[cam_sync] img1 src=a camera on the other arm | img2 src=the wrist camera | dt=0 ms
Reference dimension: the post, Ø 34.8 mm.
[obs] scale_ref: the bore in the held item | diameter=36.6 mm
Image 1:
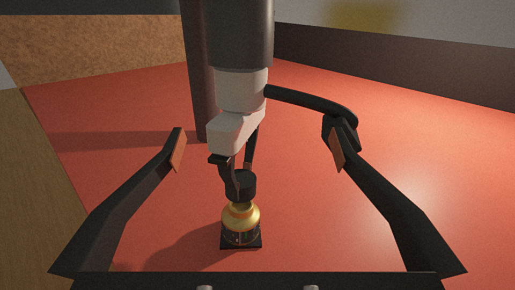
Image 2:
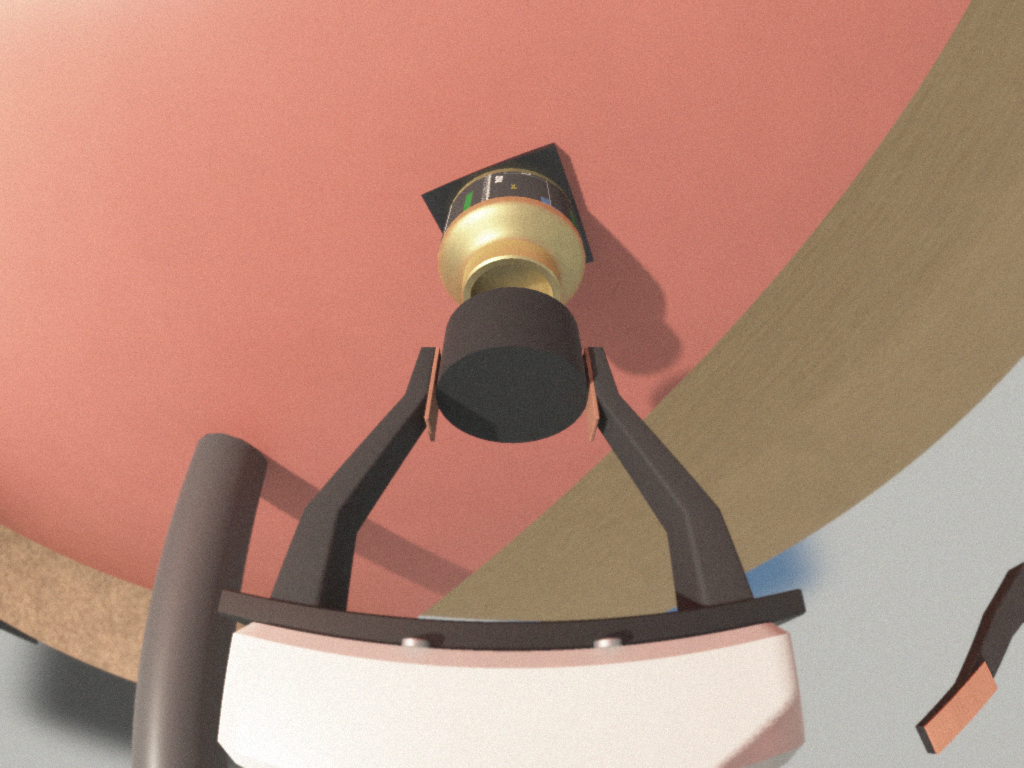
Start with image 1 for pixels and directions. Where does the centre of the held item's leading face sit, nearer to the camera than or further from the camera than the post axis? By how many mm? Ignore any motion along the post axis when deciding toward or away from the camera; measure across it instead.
nearer, 0.1 mm
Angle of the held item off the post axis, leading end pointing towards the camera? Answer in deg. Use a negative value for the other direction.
0
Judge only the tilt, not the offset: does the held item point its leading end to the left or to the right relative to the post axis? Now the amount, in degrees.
0°
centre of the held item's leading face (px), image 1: [240, 192]
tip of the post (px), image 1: [240, 203]
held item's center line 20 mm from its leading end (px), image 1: [240, 180]
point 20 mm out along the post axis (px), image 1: [240, 192]
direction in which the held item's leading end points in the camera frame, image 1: [-0.04, 0.87, 0.49]
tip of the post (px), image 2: [511, 299]
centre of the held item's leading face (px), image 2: [512, 340]
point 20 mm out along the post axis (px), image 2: [511, 338]
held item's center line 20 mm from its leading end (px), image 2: [511, 390]
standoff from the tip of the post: 21.0 mm
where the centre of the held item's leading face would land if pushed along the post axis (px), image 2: [512, 299]
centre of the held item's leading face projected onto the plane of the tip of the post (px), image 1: [240, 203]
